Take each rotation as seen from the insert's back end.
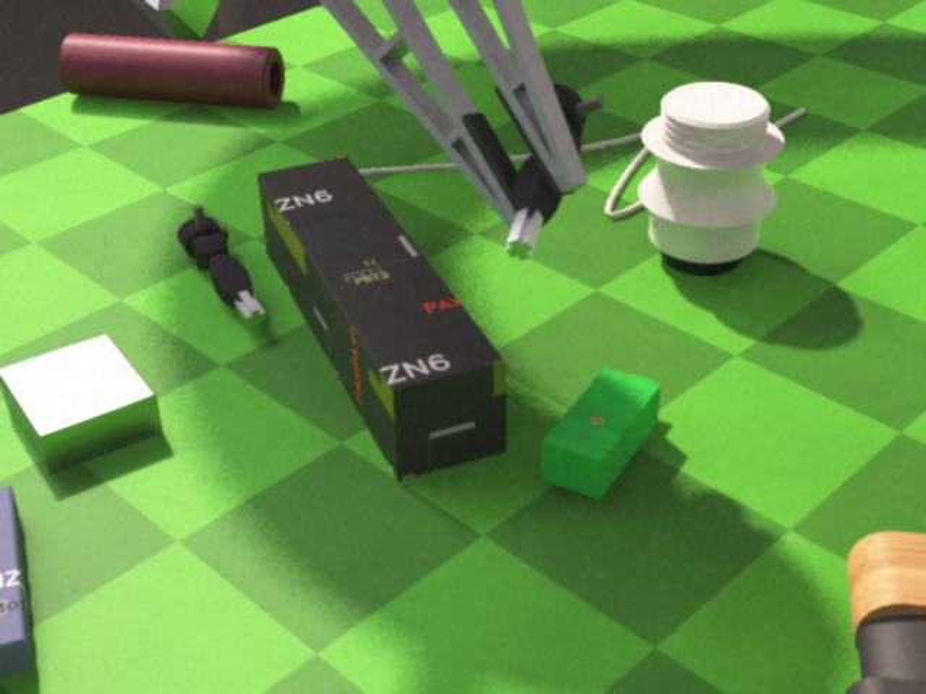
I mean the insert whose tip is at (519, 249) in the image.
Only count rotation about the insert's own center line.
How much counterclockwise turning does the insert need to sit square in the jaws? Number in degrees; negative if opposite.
-16
